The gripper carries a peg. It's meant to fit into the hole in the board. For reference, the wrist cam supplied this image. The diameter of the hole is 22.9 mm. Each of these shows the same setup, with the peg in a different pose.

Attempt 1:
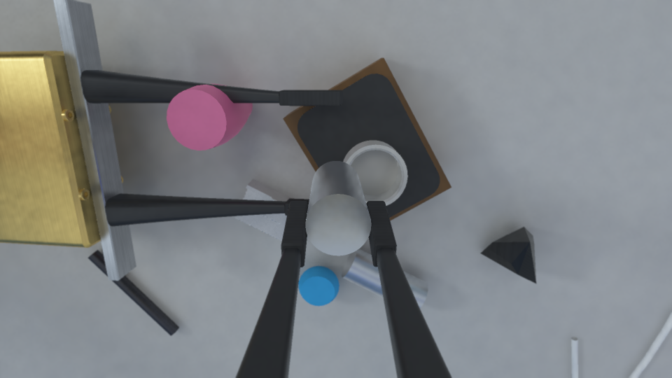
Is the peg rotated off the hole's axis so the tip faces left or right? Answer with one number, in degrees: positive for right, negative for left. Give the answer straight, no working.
0

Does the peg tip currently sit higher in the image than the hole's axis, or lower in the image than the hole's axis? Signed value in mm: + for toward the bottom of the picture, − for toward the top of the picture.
-1.6

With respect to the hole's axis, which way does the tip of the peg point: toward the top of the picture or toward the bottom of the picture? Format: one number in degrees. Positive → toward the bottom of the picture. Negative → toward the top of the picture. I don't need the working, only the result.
0
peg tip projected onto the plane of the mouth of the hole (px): (335, 173)
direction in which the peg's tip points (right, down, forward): [-0.01, -0.27, 0.96]

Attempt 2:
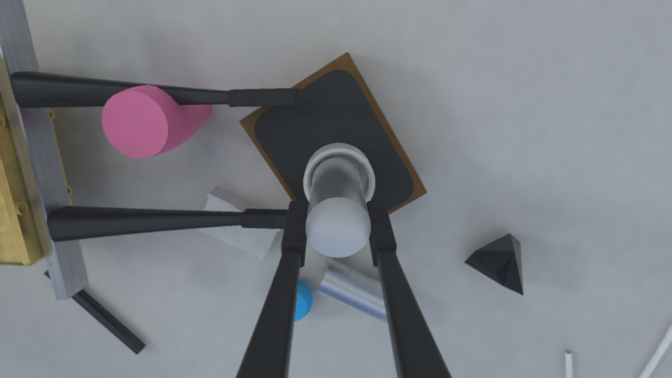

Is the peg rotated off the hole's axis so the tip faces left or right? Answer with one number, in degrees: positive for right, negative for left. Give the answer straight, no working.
0

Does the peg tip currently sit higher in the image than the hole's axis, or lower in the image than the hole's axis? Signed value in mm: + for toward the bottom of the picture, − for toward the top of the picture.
-1.5

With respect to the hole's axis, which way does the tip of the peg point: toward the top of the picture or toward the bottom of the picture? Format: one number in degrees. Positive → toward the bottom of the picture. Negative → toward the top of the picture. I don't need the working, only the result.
-3
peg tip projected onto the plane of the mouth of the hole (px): (336, 179)
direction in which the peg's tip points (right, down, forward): [-0.01, -0.31, 0.95]

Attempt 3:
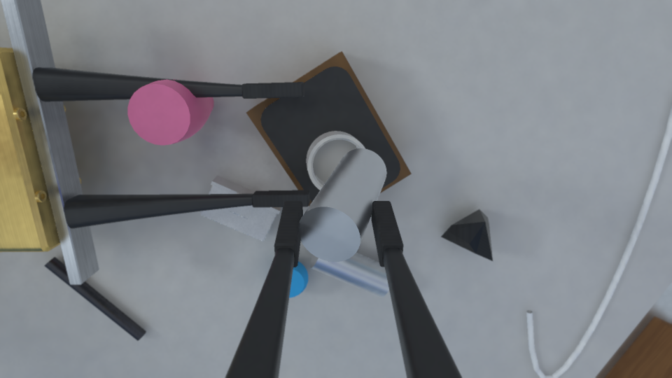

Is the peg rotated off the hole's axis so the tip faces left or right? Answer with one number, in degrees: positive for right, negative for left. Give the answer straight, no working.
22

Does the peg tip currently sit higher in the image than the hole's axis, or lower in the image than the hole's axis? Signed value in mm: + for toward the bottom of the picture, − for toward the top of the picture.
-3.6

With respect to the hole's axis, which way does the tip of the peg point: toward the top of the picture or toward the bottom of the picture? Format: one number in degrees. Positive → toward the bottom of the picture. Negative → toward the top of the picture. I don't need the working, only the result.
-12
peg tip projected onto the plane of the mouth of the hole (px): (350, 157)
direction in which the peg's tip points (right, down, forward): [0.27, -0.44, 0.86]

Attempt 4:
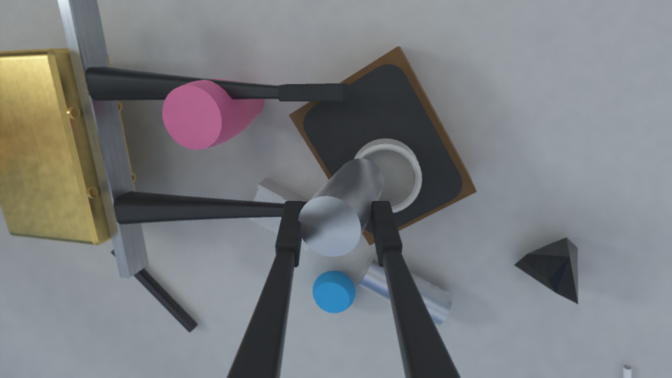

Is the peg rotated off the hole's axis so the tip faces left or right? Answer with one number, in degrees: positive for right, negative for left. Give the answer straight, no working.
8

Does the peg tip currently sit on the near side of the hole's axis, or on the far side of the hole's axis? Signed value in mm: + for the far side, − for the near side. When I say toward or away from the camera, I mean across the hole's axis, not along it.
1.0

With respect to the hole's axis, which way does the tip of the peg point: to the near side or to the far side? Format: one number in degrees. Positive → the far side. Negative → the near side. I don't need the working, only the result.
-2
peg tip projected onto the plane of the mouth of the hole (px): (360, 179)
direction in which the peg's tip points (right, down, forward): [0.25, -0.30, 0.92]

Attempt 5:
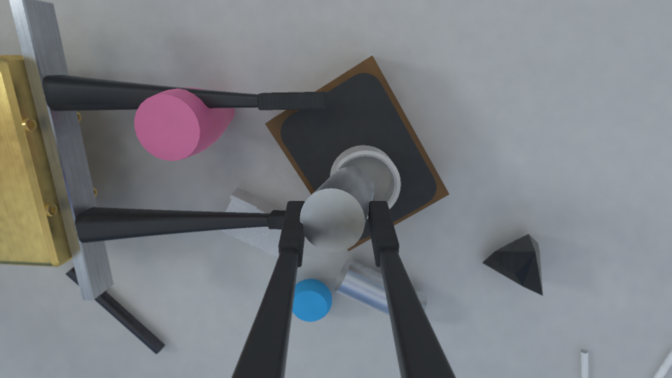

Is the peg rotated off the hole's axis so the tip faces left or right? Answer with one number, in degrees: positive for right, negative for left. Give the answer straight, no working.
8

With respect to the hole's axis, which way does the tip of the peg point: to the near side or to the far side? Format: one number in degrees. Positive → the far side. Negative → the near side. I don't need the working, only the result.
7
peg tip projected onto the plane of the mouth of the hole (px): (350, 187)
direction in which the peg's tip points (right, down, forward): [0.15, -0.19, 0.97]

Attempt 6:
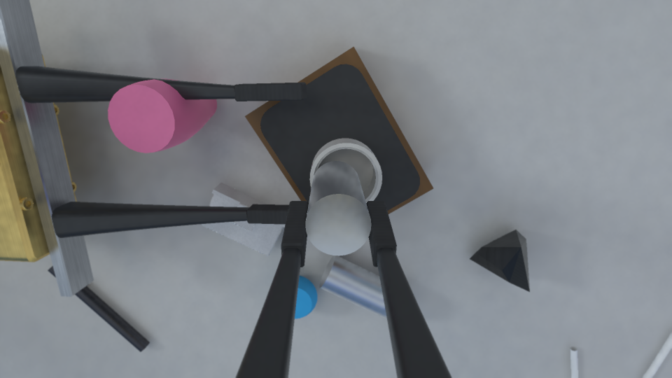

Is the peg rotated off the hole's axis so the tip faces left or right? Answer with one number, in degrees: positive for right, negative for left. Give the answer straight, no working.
0

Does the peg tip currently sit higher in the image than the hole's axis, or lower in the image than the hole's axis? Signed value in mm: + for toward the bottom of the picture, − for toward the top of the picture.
1.8

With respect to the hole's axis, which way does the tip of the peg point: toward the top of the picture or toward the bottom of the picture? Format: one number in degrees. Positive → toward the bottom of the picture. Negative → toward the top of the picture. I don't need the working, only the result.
0
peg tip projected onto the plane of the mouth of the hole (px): (336, 183)
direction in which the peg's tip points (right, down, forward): [-0.01, -0.27, 0.96]
